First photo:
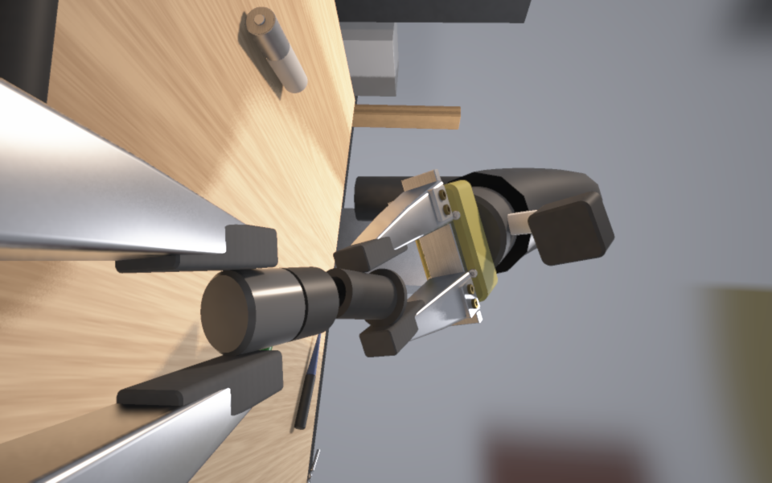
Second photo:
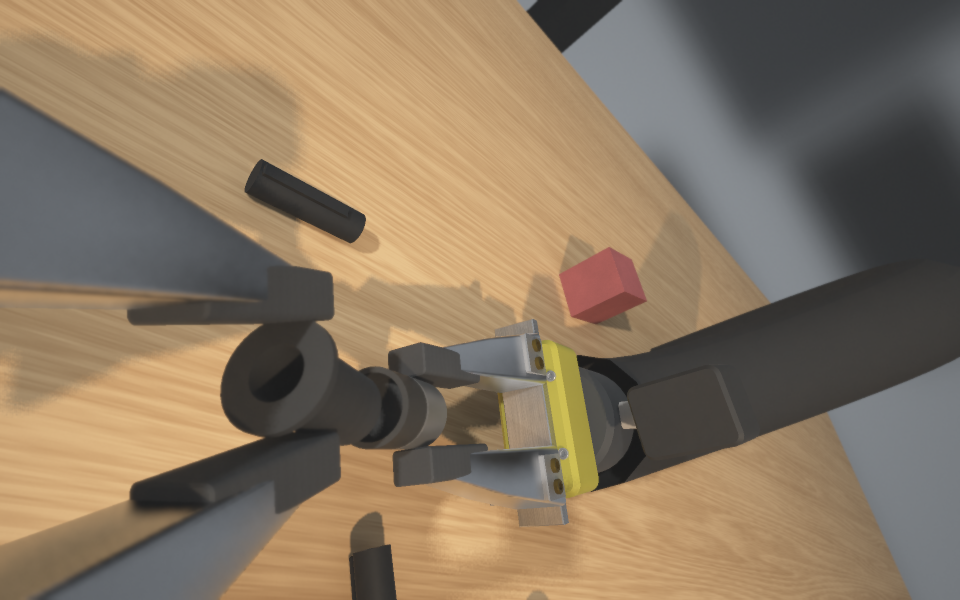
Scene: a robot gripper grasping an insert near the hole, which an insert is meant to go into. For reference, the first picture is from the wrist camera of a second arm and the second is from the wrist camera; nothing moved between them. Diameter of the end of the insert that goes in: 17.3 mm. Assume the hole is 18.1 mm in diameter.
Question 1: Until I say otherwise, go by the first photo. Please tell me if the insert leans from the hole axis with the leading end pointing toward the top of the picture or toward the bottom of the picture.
up
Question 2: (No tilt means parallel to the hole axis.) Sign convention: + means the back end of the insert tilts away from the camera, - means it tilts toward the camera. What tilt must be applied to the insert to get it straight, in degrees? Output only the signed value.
+2.4
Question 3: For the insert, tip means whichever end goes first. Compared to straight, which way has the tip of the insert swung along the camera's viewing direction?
Away from the camera
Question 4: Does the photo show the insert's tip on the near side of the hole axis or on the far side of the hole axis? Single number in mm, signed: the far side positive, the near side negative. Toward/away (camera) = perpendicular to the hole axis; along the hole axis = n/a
0.4
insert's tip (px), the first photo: [333, 293]
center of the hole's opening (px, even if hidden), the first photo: [312, 300]
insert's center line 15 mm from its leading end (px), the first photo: [361, 295]
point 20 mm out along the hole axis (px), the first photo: [351, 294]
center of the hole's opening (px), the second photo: [370, 406]
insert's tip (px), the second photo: [347, 408]
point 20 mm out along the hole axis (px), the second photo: [328, 399]
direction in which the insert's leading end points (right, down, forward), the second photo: [0.21, 0.44, 0.87]
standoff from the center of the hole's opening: 10.8 mm
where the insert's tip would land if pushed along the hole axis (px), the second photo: [369, 412]
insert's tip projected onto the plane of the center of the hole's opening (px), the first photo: [311, 296]
